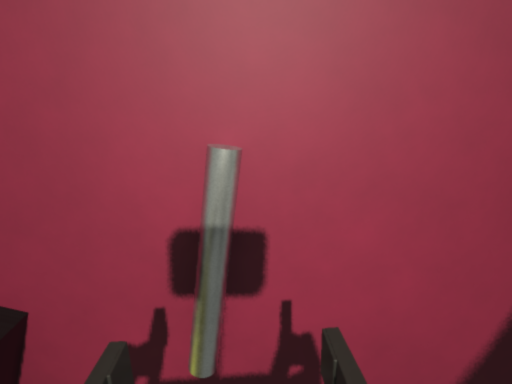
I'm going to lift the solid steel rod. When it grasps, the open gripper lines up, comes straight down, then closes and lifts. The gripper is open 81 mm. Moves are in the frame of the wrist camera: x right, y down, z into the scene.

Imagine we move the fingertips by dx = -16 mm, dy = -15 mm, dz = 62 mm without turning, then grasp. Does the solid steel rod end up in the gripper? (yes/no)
no

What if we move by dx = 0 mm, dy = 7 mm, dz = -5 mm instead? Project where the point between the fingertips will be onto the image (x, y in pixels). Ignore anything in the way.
(226, 380)

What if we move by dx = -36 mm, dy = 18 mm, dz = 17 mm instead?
(155, 374)
